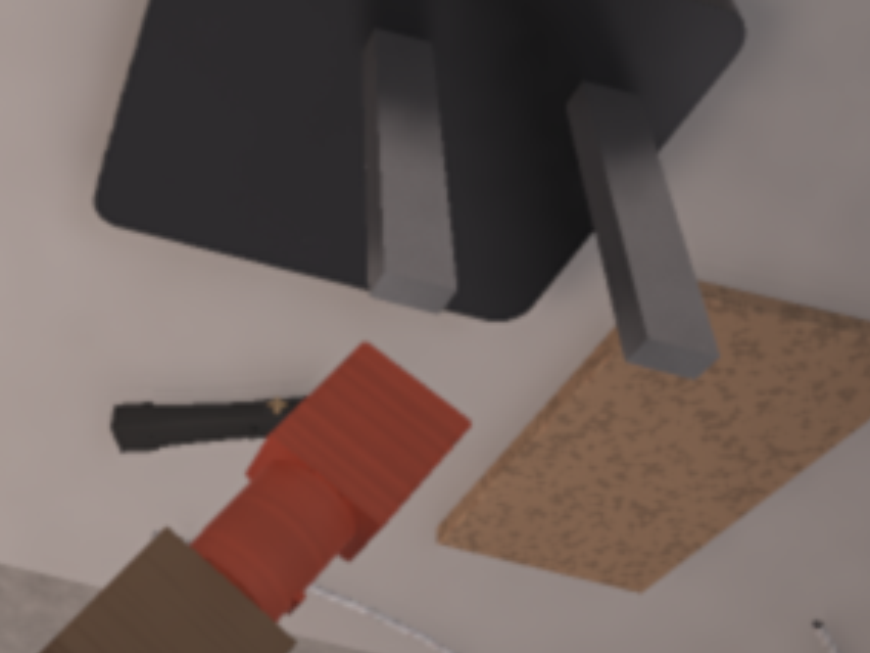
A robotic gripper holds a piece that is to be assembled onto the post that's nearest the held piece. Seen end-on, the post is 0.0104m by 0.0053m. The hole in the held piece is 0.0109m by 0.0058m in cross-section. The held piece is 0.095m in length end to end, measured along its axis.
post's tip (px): (412, 293)
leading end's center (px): (401, 401)
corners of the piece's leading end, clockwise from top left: (365, 337), (476, 421), (436, 463), (334, 383)
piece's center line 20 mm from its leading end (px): (307, 502)
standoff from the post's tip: 25 mm
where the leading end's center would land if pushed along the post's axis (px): (394, 267)
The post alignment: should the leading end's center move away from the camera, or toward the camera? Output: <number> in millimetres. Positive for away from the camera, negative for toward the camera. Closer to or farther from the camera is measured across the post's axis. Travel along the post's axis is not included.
5
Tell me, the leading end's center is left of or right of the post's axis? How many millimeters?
2 mm left
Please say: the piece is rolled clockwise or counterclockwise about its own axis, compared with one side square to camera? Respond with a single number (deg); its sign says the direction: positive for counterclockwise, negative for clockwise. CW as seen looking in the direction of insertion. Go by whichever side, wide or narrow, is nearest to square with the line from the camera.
3
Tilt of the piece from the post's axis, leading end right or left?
right
